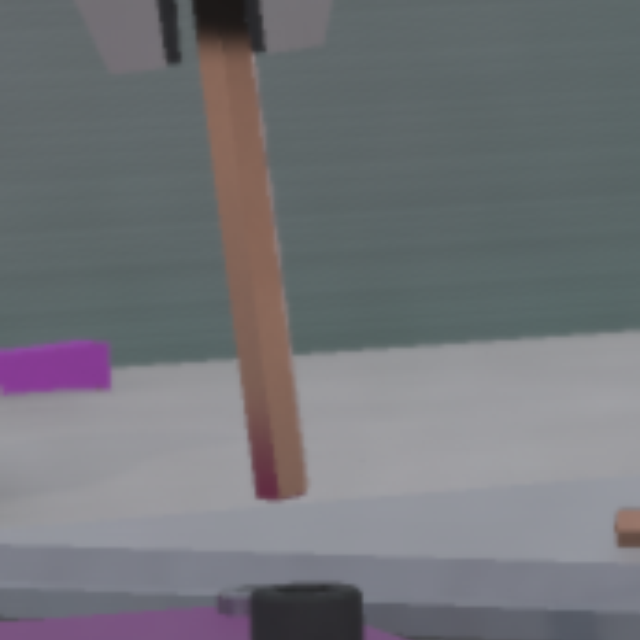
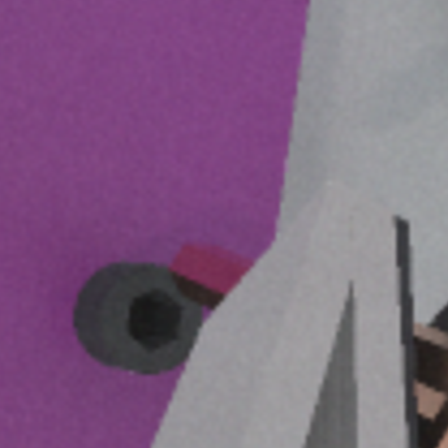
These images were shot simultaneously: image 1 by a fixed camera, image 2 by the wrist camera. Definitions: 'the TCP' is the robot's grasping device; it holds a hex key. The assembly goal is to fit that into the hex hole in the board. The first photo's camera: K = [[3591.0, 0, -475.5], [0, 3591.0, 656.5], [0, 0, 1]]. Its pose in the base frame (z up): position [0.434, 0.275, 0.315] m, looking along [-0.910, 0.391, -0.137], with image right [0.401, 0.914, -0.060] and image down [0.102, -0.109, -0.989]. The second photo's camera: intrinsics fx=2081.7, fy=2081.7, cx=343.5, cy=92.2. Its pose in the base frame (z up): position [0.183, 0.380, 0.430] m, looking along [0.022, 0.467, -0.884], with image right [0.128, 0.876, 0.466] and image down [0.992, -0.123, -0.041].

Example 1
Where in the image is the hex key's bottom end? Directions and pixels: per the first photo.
[282, 494]
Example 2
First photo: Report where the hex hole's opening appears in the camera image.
[305, 589]
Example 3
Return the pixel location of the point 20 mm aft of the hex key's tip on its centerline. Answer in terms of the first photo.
[251, 246]
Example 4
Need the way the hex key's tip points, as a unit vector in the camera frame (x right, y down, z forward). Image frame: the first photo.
[0.18, 0.95, 0.25]
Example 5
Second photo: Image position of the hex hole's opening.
[154, 319]
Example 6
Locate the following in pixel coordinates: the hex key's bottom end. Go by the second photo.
[196, 269]
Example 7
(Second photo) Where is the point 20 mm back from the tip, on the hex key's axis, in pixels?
[275, 304]
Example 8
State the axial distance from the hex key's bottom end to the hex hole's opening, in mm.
7
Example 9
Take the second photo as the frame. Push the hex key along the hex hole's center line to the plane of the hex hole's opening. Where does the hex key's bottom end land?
[159, 266]
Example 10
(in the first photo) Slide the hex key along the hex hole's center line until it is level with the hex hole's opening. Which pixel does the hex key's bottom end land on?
[285, 583]
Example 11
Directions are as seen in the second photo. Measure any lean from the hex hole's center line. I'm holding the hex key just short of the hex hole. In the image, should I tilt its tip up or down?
Down
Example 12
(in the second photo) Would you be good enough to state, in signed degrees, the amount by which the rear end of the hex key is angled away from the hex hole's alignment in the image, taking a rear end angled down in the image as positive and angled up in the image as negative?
+5.6°
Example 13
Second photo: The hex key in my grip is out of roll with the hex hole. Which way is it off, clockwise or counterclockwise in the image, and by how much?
Clockwise, by 23.9°.
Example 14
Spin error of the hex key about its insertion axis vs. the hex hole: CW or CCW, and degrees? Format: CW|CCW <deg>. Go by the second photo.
CW 23.9
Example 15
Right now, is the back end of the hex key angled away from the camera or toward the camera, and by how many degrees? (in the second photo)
Toward the camera, 7.6 degrees
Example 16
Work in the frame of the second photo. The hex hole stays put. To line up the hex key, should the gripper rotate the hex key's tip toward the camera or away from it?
Rotate the tip 7.6° toward the camera.
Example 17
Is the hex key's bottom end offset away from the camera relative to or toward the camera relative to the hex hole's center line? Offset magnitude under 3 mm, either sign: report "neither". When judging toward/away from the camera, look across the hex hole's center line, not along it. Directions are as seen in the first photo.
Away
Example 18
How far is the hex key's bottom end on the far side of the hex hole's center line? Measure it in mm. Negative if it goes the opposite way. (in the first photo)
4
